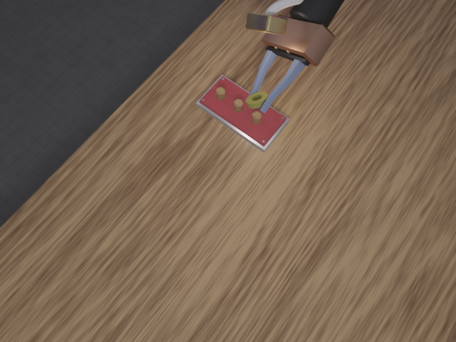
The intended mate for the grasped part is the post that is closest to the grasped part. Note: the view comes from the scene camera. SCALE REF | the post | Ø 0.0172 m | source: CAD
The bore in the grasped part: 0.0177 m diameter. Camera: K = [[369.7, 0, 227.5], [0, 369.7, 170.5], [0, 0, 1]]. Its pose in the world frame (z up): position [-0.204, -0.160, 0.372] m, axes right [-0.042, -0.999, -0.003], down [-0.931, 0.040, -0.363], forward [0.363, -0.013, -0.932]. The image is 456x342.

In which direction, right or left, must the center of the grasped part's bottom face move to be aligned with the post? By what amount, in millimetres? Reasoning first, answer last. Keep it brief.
Bottom at (258,102), post at (256,115)
Gap along the axis ≈ 43.2 mm
Pushed straight on, it lands at (256,115)
Its miss has a component of 0.5 px left
Scale that way ≈ 0.57 px/mm
Offset = 0.5 / 0.57 = 0.9 mm
=> Right, 0.9 mm
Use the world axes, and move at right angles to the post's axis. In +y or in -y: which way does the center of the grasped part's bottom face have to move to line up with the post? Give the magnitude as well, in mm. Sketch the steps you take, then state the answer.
Move right ≈ 0.9 mm, along [-0.19, -0.98, 0.00]
Move away from the camera ≈ 0.8 mm, along [0.98, -0.19, 0.00]
y: 0.9 × -0.98 + 0.8 × -0.19 = -1.0 mm
=> -y, 1.0 mm
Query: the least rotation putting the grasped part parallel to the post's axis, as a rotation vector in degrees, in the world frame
[17, -29, 0]
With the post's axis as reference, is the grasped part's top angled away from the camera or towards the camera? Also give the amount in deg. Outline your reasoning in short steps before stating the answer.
Bottom at (258,102)
10 mm back along its center line: (256,97)
If it were straight, that would be at (258,99)
The difference has a component of 2.2 px away from the camera
At about 0.53 px/mm, that's 2.2 / 0.53 = 4.2 mm
Its top leans asin(4.2 / 10) = 25° that way, so its bottom points towards the camera
=> Away, 25°
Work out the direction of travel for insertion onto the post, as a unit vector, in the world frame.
[0.00, 0.00, -1.00]
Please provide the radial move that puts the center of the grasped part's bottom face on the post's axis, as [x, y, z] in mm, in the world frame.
[0.6, -1.0, 0.0]
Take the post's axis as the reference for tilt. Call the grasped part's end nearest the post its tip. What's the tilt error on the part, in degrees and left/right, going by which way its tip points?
22° right
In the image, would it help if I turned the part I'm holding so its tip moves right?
No
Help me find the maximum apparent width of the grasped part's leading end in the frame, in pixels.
23 px
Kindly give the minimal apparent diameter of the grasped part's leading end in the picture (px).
11 px
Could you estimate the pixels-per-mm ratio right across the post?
0.6
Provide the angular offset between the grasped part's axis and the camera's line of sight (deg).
61°
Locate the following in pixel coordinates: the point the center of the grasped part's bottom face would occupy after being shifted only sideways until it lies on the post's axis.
(258,101)
